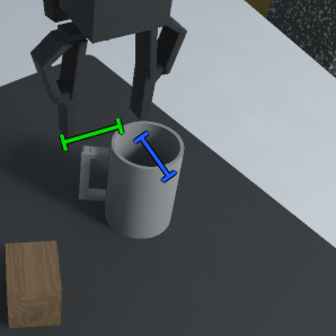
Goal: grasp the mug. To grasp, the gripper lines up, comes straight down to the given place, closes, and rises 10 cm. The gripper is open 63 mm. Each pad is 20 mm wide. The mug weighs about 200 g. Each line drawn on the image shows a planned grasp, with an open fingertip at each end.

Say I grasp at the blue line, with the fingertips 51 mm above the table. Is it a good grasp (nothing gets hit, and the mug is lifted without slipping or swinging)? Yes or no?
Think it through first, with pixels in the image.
Open fingertips: (141, 137) and (168, 176)
Way in: a finger hits the mug at (180, 148).
Answer: No
